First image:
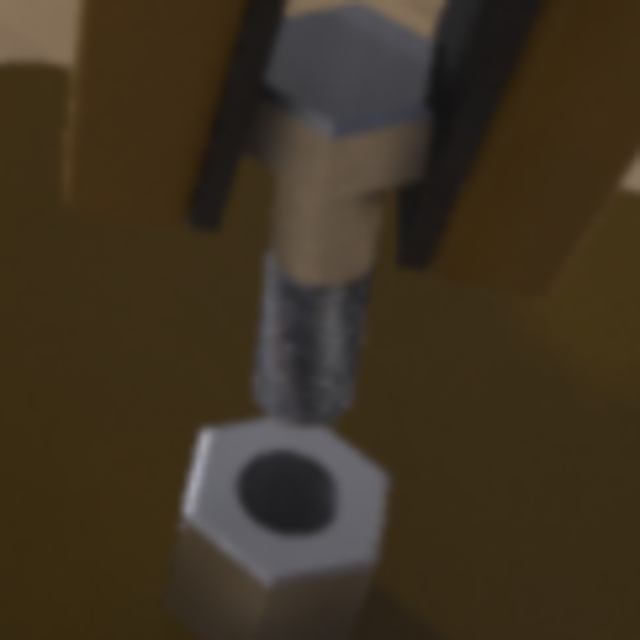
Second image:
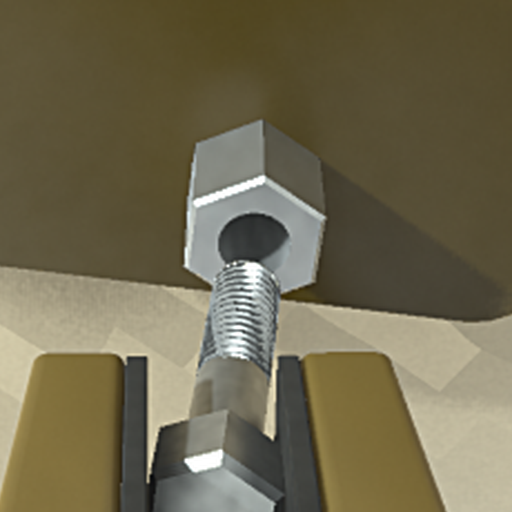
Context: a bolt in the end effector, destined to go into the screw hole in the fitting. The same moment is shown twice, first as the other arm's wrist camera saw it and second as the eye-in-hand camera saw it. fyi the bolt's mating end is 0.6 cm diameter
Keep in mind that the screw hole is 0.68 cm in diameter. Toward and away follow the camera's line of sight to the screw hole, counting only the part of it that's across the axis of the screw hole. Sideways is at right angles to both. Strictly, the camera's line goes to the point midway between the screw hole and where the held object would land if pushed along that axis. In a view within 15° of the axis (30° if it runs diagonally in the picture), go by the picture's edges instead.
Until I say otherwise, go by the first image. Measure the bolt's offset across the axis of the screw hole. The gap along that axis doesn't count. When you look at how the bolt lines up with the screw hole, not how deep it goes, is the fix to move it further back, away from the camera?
No
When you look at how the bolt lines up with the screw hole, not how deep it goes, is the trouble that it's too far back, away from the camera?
Yes
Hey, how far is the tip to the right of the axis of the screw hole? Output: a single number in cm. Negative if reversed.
-0.09
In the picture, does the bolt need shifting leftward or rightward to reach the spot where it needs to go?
It needs shifting rightward.
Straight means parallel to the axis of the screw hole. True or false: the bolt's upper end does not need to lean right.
false
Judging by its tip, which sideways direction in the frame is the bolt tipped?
Right
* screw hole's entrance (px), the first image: [288, 492]
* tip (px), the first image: [302, 393]
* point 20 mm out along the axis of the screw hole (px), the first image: [349, 293]
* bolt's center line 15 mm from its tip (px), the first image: [324, 228]
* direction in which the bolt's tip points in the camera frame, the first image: [0.07, 0.68, 0.73]
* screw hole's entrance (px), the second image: [254, 244]
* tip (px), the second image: [247, 288]
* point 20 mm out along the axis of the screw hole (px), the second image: [256, 382]
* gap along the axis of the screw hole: 0.88 cm
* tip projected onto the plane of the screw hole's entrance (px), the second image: [246, 232]
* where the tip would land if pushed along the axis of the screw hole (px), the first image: [278, 475]
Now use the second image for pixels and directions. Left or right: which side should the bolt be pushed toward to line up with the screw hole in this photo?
right
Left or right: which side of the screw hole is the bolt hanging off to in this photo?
left
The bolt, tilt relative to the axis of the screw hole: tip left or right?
right
